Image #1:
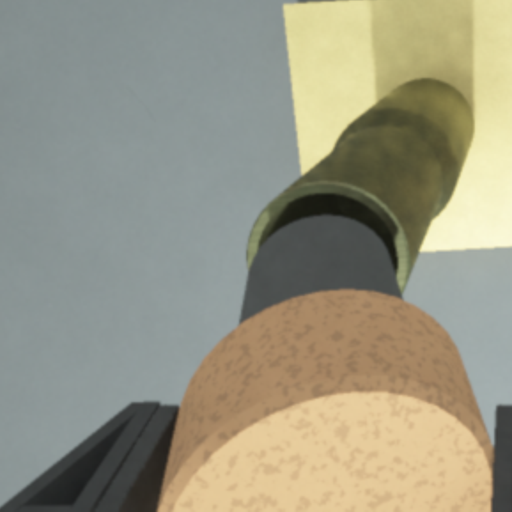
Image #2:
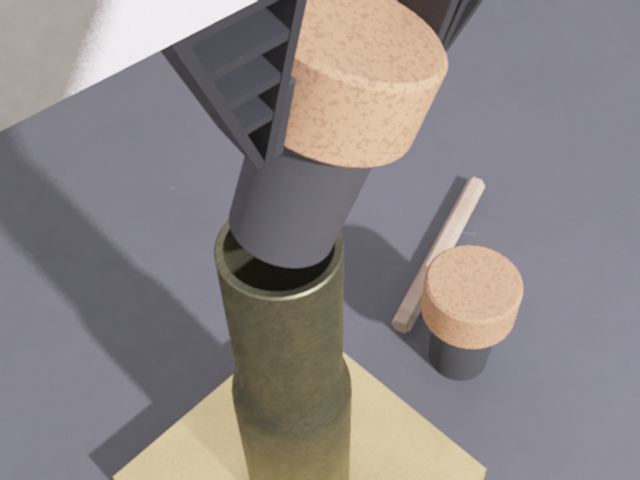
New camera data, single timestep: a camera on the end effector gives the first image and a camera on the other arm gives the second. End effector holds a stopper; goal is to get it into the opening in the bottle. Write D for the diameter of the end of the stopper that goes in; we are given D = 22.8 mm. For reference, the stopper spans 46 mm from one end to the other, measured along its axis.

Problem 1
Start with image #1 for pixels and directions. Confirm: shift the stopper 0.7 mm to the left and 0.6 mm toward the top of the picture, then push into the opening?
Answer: Not yet. Tilt the stopper's rear end 18° to the left and 8° toward the top of the picture, pivoting on its leading end. Then make that move, and push it straight in.
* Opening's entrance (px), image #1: [327, 261]
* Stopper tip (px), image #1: [321, 279]
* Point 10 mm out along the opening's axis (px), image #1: [308, 287]
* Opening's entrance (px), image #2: [278, 245]
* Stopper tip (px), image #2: [281, 227]
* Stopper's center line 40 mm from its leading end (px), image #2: [345, 59]
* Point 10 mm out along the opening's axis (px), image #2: [275, 213]
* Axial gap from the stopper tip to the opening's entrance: 5.8 mm
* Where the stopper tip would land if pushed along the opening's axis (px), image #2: [283, 245]
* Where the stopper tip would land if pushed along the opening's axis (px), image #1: [331, 264]
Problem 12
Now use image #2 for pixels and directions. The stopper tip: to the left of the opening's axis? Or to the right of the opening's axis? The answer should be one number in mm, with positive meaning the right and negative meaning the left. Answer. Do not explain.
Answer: 0.9
